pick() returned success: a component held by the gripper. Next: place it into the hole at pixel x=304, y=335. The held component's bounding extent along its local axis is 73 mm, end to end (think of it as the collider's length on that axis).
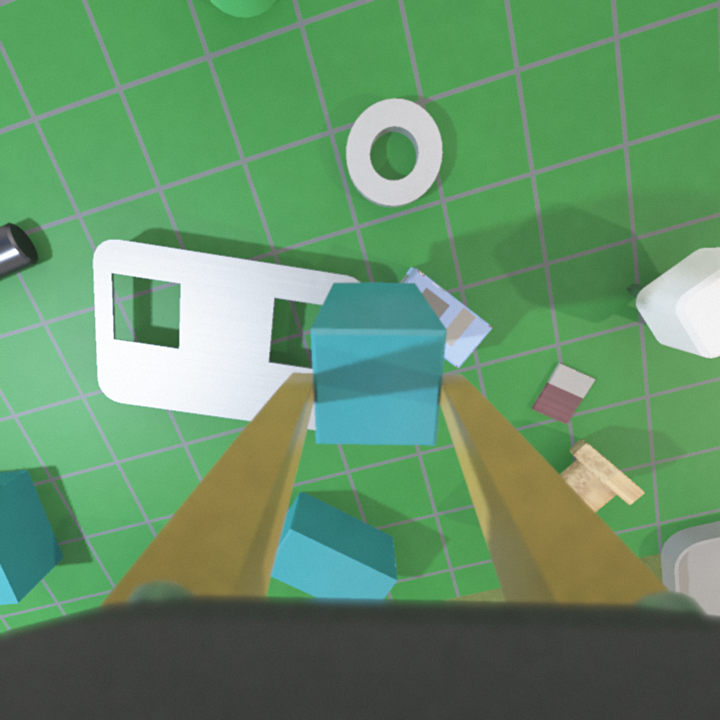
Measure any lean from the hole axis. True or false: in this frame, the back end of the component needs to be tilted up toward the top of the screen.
True

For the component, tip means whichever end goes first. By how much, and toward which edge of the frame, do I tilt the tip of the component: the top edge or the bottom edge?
5.9° toward the bottom edge

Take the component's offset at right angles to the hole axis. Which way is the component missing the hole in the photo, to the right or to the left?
It's missing it to the right.

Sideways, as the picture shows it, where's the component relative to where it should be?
Too far right

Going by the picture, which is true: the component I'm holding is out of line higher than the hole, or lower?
higher

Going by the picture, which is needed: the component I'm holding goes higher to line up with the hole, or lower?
lower

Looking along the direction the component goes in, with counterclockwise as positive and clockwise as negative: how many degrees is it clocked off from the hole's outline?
8.3°

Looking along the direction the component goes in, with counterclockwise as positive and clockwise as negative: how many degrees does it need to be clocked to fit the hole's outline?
-8.3°

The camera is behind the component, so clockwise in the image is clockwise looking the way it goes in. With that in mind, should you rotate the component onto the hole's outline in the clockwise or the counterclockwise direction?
Rotate it in the clockwise direction.
